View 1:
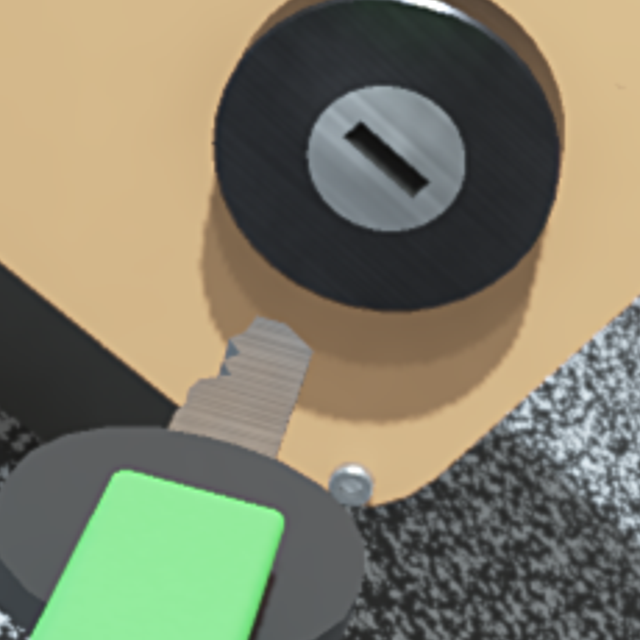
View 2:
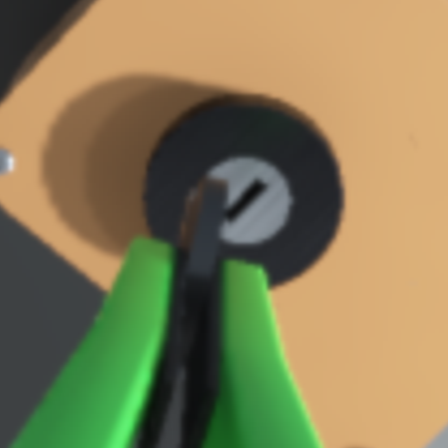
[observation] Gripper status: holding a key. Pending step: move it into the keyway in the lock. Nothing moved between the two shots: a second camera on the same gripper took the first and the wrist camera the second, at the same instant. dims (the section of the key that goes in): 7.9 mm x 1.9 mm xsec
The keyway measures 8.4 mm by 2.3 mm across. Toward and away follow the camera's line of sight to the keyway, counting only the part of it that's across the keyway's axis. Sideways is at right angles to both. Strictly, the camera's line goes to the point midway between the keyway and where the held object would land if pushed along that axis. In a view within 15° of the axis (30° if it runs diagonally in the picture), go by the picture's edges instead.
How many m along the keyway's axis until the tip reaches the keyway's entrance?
0.0199 m
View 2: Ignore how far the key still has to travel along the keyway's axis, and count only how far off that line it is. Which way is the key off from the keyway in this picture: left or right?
left
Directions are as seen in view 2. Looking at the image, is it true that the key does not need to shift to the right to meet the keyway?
No
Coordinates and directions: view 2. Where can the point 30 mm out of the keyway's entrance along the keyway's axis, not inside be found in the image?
[246, 268]
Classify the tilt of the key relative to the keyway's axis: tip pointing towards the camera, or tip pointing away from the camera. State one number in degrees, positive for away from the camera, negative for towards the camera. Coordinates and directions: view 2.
0
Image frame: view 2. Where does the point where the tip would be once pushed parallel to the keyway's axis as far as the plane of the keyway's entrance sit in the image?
[197, 157]
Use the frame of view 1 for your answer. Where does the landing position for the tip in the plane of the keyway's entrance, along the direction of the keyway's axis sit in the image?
[309, 228]
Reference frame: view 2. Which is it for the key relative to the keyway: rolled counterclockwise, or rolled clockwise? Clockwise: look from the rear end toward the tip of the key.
Counterclockwise
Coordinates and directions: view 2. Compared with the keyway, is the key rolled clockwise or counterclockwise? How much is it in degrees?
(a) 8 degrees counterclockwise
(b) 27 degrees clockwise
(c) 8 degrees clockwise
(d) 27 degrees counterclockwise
d
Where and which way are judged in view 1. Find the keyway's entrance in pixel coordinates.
[386, 159]
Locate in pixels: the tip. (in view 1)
[268, 329]
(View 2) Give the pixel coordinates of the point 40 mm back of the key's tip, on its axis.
[187, 302]
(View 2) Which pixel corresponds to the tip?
[195, 197]
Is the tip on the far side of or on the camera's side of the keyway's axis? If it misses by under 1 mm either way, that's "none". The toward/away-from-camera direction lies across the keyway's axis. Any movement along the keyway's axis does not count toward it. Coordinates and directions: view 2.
Camera's side
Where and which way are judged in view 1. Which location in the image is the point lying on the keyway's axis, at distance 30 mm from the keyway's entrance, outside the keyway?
[334, 311]
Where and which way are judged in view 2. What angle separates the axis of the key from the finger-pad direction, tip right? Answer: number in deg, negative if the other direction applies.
0
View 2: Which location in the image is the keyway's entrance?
[244, 201]
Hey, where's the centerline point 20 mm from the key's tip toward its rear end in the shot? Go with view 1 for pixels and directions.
[217, 456]
